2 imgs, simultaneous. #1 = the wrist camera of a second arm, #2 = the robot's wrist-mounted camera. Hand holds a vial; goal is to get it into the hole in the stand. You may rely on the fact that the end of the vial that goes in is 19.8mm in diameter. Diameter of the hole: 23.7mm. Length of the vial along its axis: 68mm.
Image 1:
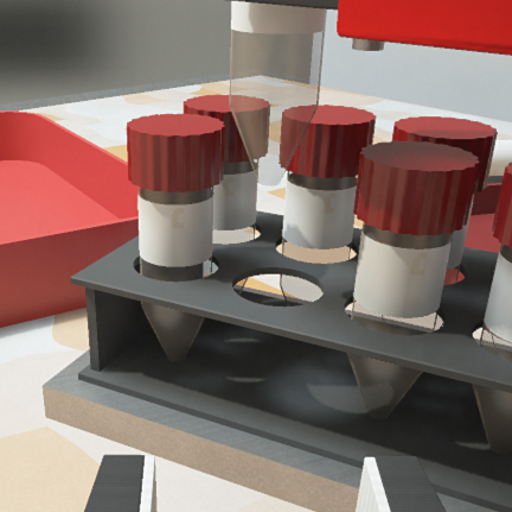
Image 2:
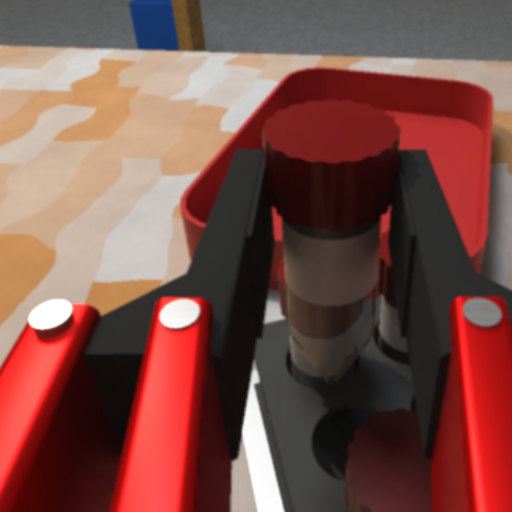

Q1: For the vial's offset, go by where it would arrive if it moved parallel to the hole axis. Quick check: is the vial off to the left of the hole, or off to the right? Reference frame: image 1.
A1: It's off to the left.
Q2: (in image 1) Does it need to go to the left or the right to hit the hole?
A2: right
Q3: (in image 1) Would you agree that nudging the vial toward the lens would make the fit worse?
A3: Yes
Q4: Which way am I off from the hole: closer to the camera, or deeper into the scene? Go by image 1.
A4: Closer to the camera.
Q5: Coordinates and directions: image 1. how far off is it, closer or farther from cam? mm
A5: closer, 5 mm
